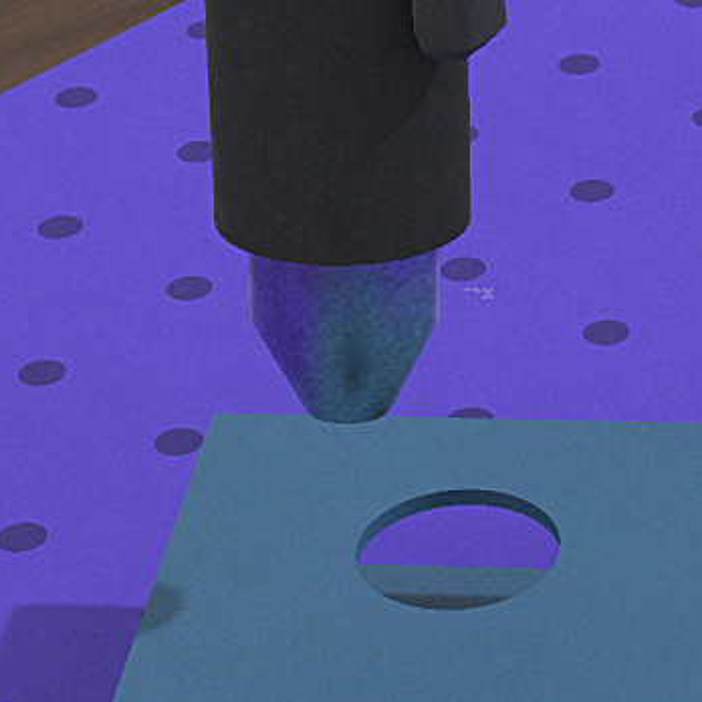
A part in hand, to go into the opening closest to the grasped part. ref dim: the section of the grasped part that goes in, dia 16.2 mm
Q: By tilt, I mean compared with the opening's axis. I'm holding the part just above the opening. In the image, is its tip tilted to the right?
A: No

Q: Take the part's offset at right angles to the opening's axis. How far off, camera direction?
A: 3 mm too close to the camera.

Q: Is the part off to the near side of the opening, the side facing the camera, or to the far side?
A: near

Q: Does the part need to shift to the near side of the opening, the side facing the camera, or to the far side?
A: far

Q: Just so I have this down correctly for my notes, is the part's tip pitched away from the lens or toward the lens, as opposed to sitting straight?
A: Toward

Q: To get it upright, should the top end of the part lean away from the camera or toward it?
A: toward

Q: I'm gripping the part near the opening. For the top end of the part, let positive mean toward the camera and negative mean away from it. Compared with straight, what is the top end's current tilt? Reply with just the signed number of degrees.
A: -9

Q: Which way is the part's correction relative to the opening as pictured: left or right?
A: Right
